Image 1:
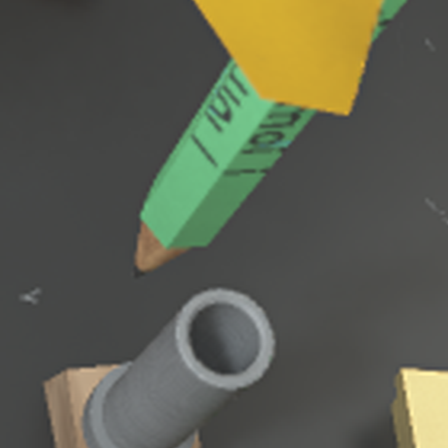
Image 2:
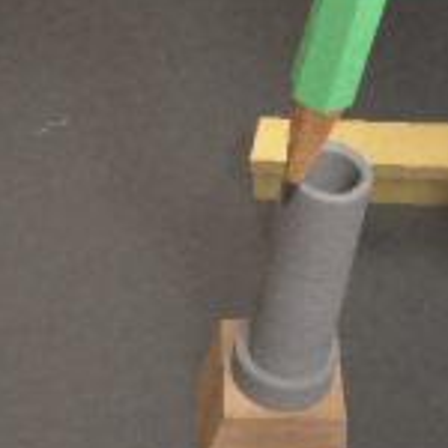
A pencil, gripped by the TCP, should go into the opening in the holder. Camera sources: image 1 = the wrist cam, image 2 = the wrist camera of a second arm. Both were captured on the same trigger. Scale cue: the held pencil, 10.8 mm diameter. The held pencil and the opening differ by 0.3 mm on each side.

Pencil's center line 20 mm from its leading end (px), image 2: (315,109)
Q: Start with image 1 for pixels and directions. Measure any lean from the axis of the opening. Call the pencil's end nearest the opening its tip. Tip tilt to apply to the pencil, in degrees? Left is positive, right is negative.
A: +3°
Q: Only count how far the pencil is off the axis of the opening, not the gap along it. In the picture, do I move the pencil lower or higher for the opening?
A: Move it lower in the picture.
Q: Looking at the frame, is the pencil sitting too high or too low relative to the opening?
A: Too high
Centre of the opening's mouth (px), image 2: (330,168)
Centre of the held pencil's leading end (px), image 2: (285,203)
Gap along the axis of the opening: 3.7 mm
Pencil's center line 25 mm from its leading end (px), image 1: (182,210)
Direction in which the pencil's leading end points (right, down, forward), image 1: [-0.38, 0.42, 0.82]
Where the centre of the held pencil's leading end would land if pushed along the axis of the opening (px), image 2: (281,221)
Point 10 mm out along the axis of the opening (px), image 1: (251,313)
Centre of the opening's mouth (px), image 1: (227,336)
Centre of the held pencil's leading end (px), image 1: (136,274)
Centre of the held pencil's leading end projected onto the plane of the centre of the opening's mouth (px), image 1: (129,283)
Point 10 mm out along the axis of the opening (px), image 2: (341,121)
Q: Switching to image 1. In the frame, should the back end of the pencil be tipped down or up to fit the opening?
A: up
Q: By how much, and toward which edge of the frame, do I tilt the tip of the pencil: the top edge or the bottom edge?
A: 4° toward the bottom edge
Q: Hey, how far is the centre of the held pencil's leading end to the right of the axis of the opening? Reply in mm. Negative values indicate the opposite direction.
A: -15.5
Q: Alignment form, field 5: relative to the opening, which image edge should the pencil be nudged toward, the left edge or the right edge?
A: Right edge
